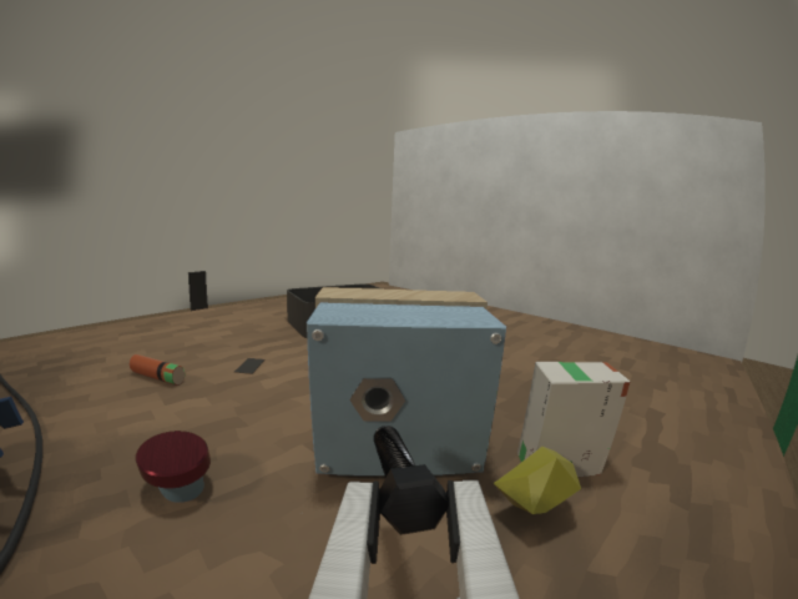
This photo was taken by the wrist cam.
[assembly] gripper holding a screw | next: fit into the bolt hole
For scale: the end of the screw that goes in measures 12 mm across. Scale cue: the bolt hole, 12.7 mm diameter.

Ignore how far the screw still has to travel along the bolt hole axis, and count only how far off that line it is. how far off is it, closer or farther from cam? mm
farther, 7.1 mm

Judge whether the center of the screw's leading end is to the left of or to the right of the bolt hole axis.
right

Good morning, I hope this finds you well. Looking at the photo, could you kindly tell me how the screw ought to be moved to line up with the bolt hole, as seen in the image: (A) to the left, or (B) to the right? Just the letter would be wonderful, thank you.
A

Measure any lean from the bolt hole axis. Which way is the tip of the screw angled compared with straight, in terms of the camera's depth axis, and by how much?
Away from the camera, 13°

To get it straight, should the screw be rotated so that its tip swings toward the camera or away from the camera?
Toward the camera
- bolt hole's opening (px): (377, 400)
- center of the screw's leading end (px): (386, 437)
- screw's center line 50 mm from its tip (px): (409, 490)
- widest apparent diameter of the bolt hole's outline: 26 px
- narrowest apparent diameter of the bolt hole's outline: 22 px
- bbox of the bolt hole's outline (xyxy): [364, 389, 390, 411]
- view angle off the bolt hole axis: 28°
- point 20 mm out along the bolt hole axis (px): (377, 421)
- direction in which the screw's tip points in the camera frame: [-0.18, 0.01, 0.98]
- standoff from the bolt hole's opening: 22.2 mm
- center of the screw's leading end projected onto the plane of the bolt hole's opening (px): (384, 412)
